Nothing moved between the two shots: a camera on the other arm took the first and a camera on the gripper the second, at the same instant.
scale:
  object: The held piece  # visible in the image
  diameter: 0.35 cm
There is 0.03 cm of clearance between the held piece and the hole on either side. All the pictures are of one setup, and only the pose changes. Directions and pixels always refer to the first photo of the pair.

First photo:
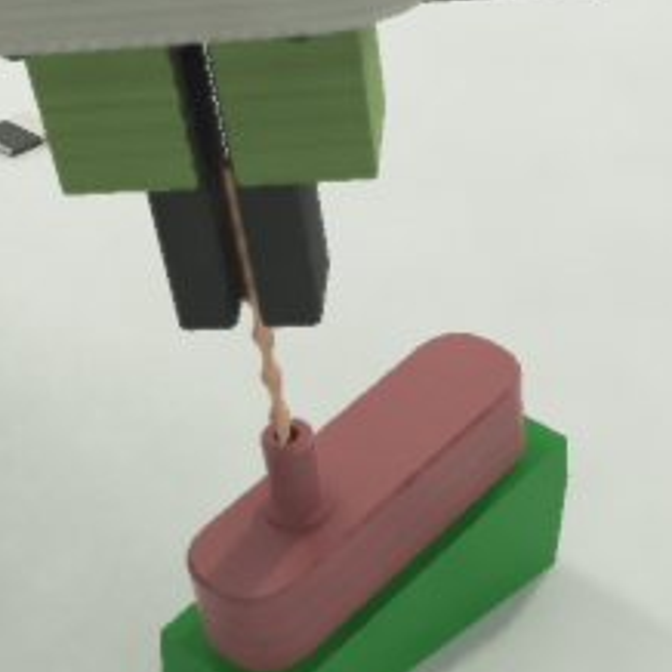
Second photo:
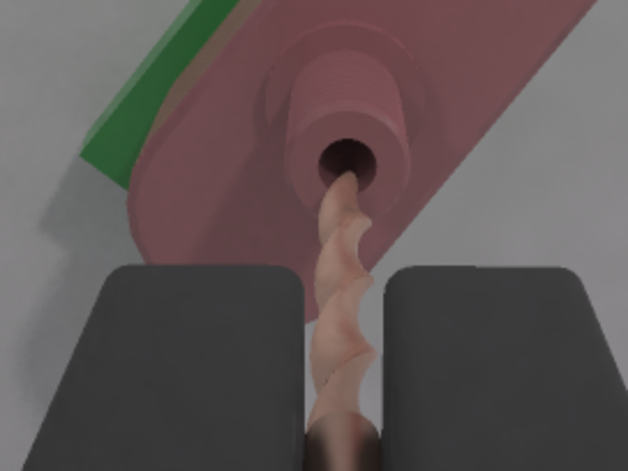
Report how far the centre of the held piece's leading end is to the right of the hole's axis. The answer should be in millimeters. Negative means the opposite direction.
-0.6
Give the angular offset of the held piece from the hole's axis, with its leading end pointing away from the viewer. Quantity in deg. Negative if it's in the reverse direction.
0
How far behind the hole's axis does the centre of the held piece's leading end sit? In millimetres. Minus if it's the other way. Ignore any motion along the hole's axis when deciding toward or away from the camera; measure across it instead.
-1.7
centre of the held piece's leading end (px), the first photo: x=284, y=440
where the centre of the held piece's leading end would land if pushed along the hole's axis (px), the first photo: x=284, y=442
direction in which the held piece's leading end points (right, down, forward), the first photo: [0.16, 0.71, 0.68]

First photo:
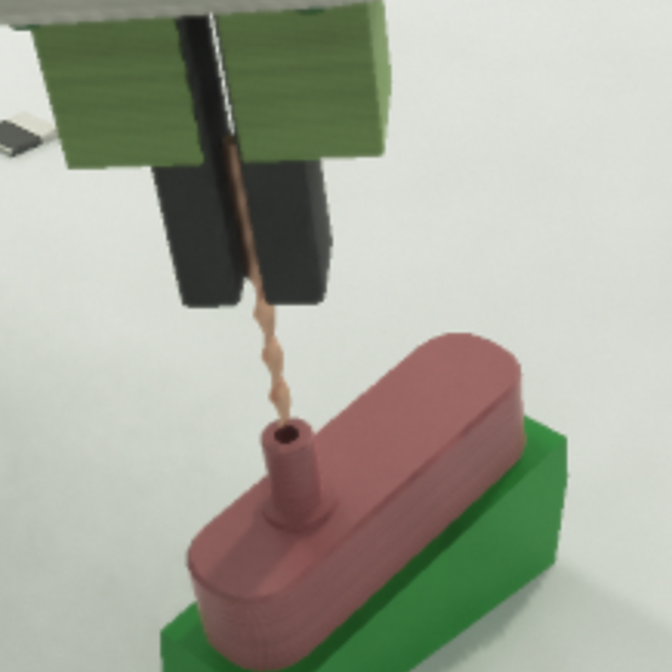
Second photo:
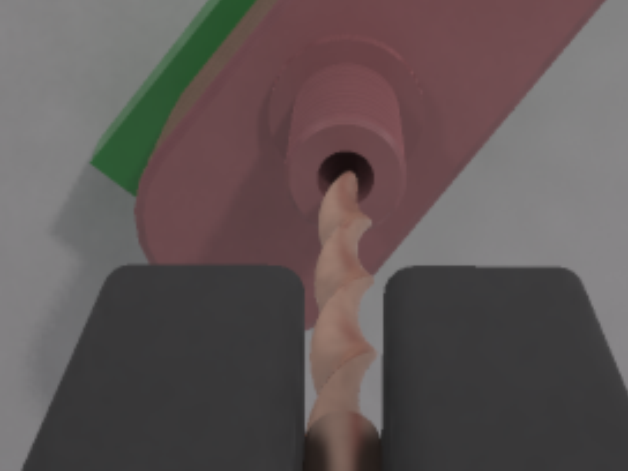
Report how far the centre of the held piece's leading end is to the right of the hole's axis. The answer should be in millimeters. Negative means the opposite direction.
0.0
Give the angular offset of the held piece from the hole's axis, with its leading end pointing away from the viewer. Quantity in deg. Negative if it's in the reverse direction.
0
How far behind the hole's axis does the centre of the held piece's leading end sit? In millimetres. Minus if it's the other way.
0.0
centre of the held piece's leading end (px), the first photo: x=283, y=420
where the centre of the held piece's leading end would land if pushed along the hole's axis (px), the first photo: x=286, y=434
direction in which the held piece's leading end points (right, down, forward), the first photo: [0.15, 0.71, 0.69]

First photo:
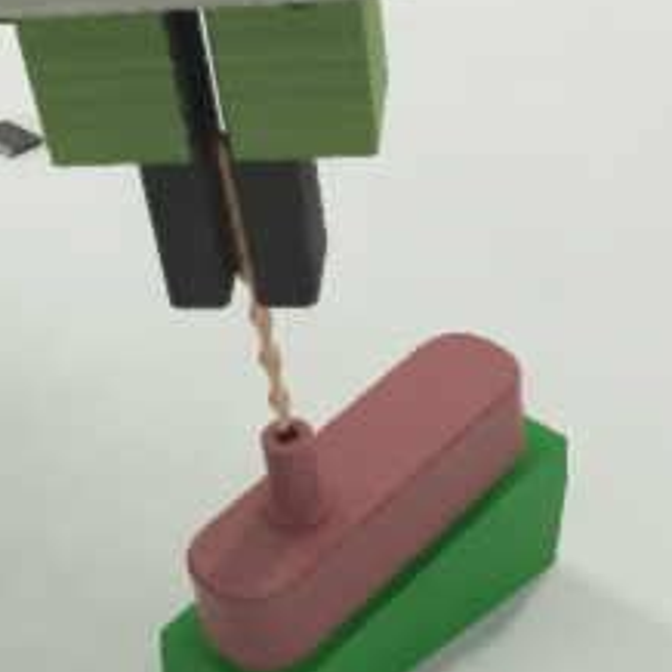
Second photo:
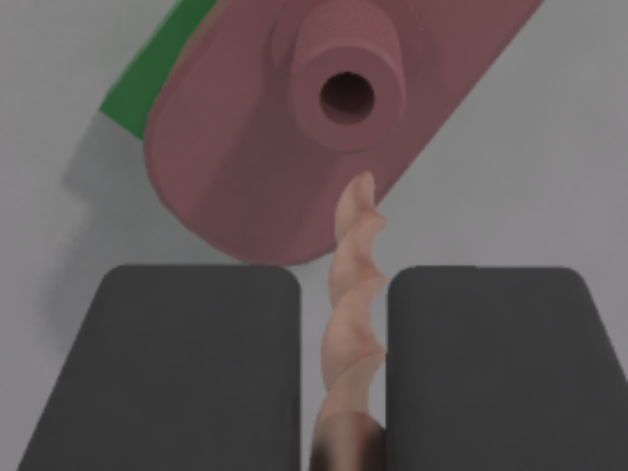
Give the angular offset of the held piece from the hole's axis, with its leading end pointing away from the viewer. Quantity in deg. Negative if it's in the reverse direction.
0
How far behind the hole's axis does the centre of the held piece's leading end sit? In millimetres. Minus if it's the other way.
-4.8
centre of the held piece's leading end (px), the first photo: x=284, y=424
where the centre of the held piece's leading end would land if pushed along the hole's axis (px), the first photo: x=290, y=455
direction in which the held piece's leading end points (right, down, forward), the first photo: [0.17, 0.71, 0.68]

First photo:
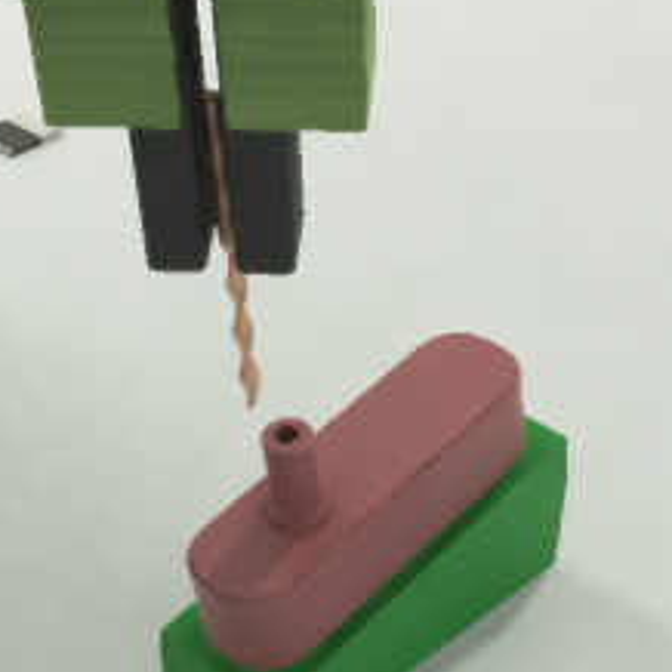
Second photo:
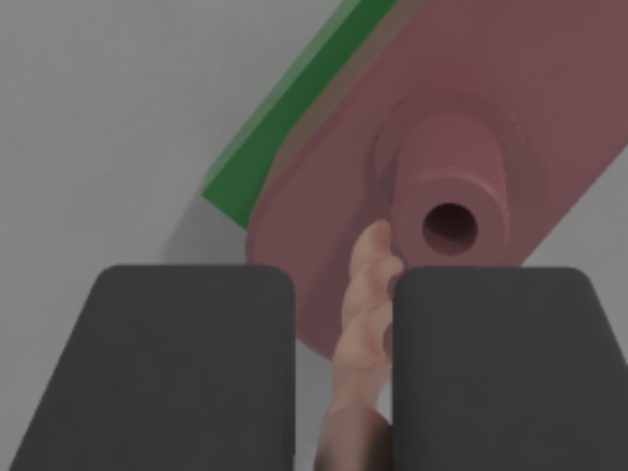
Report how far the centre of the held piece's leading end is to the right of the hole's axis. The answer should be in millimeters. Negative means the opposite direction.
-4.4
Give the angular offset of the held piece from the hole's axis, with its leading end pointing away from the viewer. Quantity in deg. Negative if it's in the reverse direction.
-6
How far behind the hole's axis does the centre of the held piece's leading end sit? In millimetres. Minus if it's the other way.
2.4
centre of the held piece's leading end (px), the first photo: x=252, y=402
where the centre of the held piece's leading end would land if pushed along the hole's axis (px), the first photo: x=257, y=429
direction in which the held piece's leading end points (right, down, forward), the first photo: [0.11, 0.79, 0.61]

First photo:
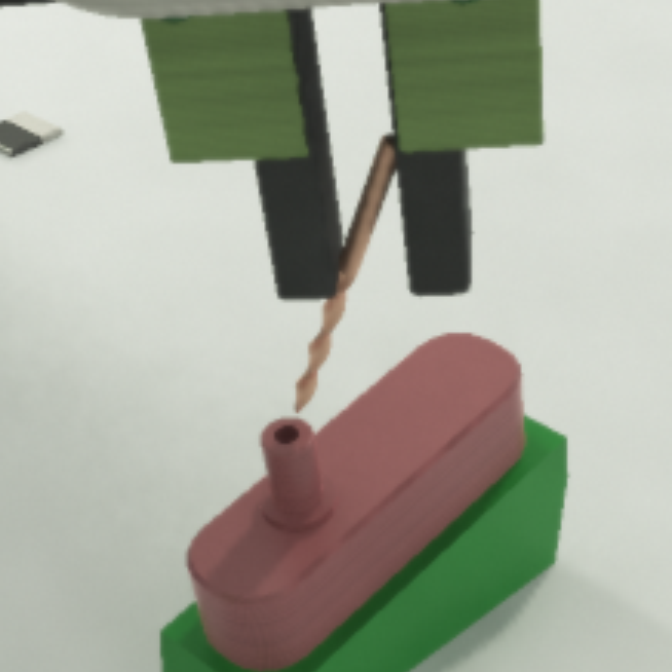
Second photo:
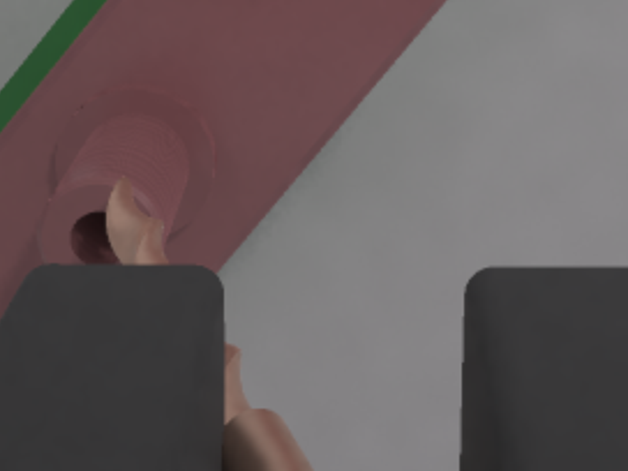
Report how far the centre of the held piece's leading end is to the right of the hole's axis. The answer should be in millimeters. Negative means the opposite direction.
2.8
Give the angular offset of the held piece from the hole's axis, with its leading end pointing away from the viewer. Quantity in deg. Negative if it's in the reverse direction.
5
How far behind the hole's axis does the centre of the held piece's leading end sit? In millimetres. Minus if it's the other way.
3.3
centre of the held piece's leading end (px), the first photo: x=298, y=405
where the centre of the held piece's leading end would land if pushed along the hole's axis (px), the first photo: x=301, y=417
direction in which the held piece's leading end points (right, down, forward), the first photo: [-0.21, 0.67, 0.71]
